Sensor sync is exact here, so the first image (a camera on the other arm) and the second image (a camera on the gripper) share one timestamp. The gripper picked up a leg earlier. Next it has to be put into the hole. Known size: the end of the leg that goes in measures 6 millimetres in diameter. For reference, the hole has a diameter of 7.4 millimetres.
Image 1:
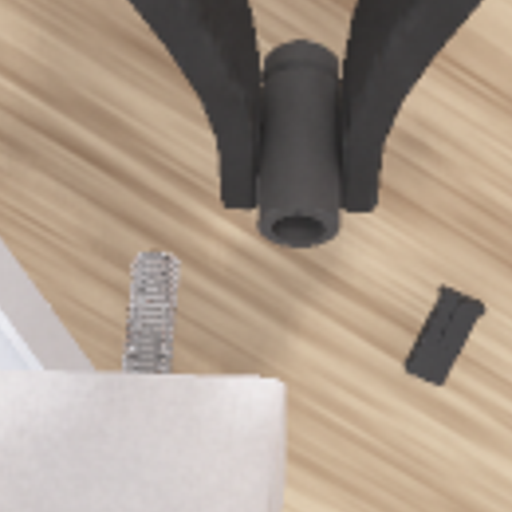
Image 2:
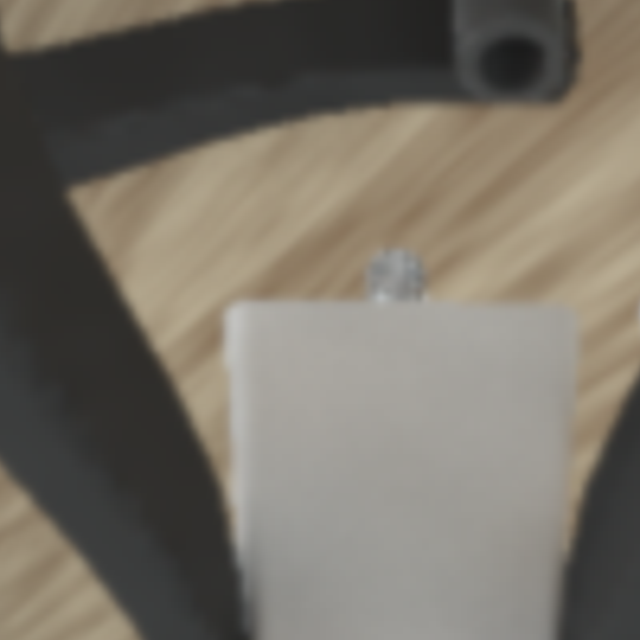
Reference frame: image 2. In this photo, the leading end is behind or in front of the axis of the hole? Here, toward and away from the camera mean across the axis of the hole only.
Behind
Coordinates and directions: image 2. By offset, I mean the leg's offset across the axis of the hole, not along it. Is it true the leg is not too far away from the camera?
No
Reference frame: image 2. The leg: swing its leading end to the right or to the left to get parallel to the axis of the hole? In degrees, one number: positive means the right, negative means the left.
-0.3
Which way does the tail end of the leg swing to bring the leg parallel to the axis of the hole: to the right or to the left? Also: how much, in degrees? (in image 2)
Right, 0.3 degrees
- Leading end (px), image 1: [156, 261]
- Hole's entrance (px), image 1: [298, 229]
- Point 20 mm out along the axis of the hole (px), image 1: [296, 367]
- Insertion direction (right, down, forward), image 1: [0.04, -0.83, 0.56]
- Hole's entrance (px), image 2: [513, 64]
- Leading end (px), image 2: [396, 267]
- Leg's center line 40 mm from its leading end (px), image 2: [400, 564]
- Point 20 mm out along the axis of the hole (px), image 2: [523, 196]
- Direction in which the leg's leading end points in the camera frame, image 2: [0.01, -0.79, 0.62]
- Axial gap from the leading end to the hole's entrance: 11 mm
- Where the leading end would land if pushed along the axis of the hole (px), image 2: [395, 194]
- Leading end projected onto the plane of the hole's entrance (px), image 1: [163, 182]
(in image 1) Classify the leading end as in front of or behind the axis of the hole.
In front
